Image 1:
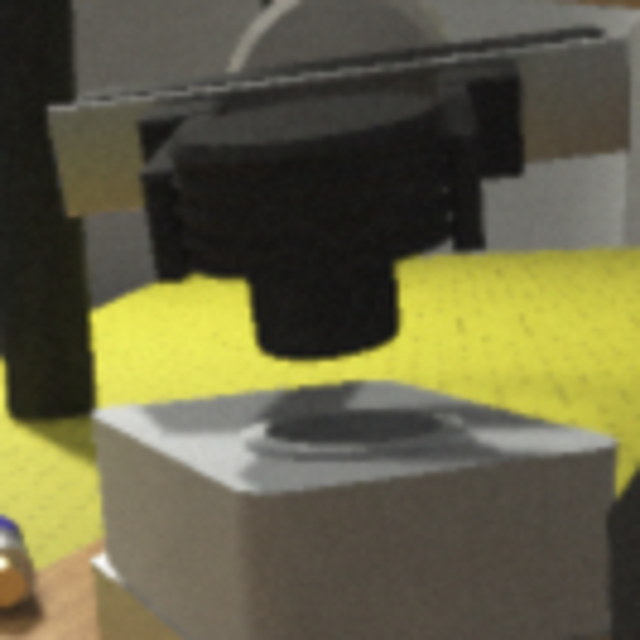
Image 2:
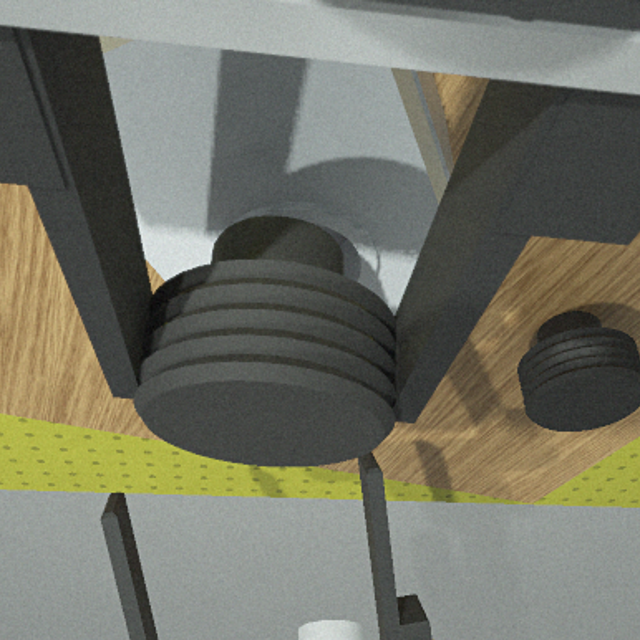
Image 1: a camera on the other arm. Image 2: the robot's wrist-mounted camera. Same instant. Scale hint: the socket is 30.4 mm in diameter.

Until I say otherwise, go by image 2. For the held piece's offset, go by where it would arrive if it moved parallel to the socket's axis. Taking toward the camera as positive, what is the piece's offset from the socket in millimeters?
18.6 mm
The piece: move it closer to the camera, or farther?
Farther
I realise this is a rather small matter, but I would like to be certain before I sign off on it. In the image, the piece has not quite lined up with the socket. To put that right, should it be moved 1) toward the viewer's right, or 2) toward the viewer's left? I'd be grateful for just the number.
1
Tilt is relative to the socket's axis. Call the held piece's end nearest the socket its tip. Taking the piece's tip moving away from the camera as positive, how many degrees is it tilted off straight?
-9°
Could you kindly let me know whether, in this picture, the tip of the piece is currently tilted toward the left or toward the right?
The tip is tilted toward the right.
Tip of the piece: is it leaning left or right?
Right.
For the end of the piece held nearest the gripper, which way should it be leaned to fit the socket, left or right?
right
